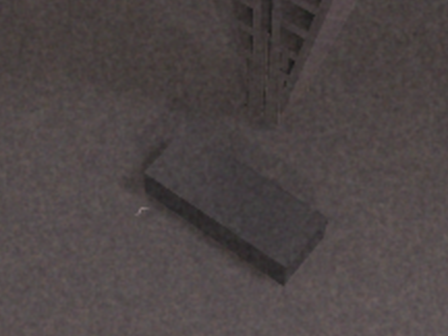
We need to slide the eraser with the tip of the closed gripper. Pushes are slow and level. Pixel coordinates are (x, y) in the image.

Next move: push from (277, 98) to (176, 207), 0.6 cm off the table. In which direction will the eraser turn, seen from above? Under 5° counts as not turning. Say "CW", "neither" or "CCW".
CCW
